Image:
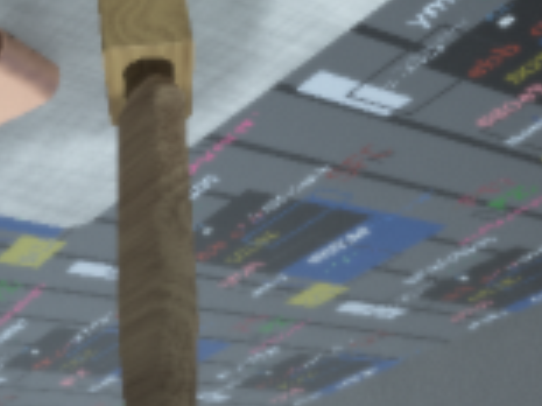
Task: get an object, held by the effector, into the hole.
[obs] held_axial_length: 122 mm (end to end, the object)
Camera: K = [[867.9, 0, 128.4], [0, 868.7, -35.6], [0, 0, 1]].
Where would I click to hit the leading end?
[149, 88]
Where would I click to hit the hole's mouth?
[149, 87]
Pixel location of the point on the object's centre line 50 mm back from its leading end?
[159, 397]
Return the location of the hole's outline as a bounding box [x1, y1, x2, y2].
[122, 57, 175, 115]
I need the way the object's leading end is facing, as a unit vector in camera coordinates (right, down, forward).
[-0.01, -0.78, 0.62]
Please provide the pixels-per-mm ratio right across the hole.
5.6
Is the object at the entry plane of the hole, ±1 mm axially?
Yes
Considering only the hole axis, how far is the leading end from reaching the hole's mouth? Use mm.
0.5 mm
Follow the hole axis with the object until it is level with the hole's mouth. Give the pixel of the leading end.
[148, 85]
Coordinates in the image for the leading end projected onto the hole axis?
[150, 89]
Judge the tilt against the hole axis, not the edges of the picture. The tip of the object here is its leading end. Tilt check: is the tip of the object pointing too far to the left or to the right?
right
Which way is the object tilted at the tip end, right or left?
Right
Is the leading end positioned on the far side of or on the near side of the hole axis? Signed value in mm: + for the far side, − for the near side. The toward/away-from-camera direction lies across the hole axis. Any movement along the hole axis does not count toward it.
-0.6
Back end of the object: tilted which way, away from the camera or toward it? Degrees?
Away from the camera, 2°
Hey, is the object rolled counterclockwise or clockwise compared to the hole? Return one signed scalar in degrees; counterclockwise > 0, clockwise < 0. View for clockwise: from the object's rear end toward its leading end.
-30
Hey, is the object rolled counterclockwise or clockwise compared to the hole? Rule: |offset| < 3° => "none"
Clockwise
